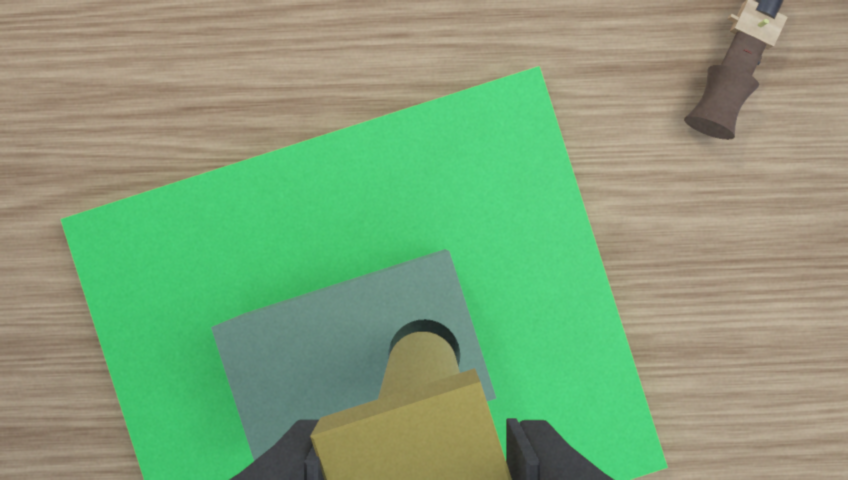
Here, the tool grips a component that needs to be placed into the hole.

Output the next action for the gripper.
It's lined up and straight, so push it straight in.
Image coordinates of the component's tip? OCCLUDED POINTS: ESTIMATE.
(422, 366)
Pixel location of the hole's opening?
(424, 355)
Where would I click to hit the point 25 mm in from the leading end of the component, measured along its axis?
(422, 382)
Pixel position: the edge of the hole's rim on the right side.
(460, 355)
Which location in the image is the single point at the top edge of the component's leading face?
(422, 331)
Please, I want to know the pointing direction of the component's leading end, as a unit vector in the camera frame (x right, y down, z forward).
[0.00, -0.01, 1.00]
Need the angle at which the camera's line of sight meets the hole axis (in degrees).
9 deg
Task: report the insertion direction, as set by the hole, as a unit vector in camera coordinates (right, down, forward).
[0.00, 0.00, 1.00]
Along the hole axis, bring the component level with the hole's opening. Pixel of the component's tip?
(422, 357)
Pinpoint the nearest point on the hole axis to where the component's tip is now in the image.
(424, 363)
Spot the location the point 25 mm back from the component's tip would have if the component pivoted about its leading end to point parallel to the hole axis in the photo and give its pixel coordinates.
(422, 382)
